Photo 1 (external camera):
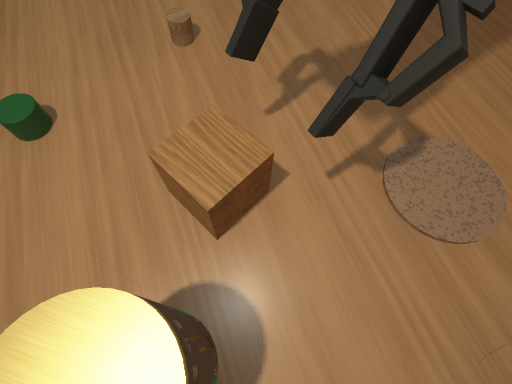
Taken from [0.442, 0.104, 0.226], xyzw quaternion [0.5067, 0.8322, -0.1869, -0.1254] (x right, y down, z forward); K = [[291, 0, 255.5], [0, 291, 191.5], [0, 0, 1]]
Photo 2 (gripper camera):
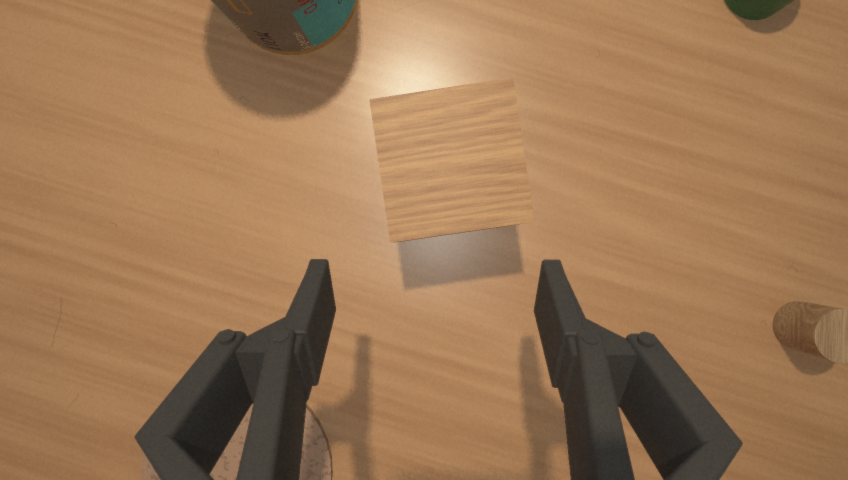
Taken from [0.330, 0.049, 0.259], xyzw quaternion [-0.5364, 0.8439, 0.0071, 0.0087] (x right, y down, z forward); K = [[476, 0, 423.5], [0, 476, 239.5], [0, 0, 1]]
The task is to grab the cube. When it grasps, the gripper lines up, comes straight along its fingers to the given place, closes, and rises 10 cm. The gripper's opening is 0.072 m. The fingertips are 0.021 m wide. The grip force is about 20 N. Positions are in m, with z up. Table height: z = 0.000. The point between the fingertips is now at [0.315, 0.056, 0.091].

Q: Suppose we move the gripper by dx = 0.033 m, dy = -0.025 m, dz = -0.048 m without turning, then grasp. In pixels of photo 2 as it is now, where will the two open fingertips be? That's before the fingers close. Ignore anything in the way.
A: [373, 186] and [532, 186]

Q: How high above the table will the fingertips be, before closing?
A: 0.043 m

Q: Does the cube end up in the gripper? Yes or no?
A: Yes
